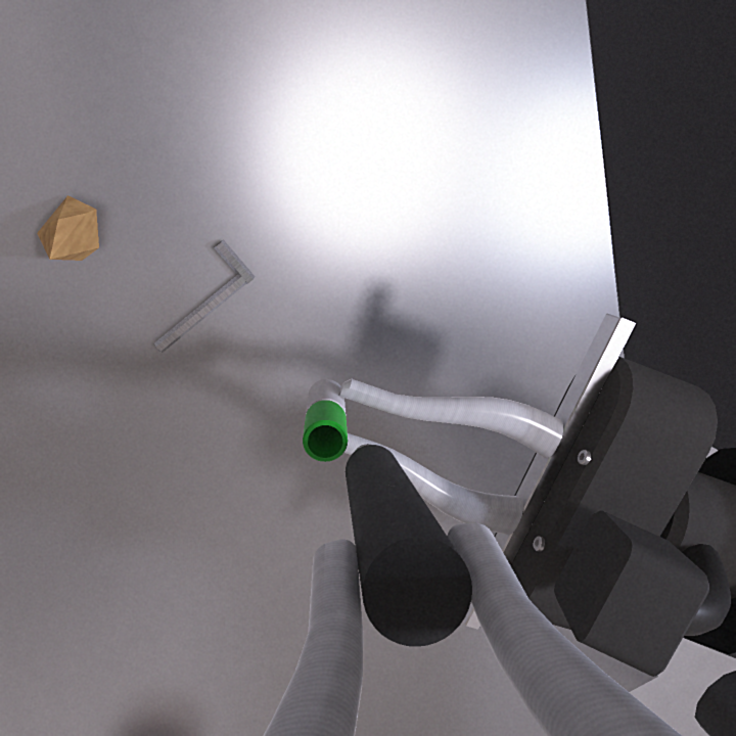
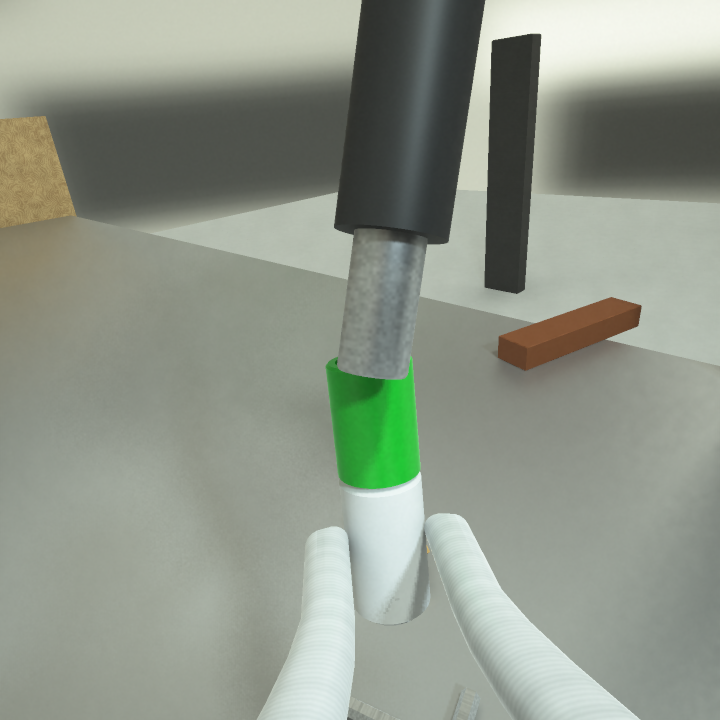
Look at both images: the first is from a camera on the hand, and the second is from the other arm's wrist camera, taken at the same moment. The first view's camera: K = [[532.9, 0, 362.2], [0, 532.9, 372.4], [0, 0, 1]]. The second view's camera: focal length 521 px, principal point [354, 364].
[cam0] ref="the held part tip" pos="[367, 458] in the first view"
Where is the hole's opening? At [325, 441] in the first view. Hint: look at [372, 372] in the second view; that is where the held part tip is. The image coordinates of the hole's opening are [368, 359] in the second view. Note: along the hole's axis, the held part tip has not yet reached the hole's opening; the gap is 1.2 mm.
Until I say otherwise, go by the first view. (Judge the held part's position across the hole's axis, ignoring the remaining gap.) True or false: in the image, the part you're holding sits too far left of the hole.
False

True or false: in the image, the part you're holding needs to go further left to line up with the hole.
True

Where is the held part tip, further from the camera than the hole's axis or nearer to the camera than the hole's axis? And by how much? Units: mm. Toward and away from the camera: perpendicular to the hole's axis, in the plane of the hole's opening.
5.8 mm further

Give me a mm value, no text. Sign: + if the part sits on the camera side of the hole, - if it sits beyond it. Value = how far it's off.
-5.8

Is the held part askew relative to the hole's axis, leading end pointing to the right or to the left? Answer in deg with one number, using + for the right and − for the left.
-1

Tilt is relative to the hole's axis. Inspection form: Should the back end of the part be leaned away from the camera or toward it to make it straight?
The back end should be leaned 14° away from the camera.
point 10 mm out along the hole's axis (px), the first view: [324, 456]
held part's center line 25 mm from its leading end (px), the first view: [374, 478]
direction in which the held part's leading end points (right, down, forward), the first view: [-0.06, -0.03, 1.00]
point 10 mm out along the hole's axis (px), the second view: [362, 291]
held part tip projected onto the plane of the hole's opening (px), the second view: [372, 381]
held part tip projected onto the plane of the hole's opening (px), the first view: [367, 457]
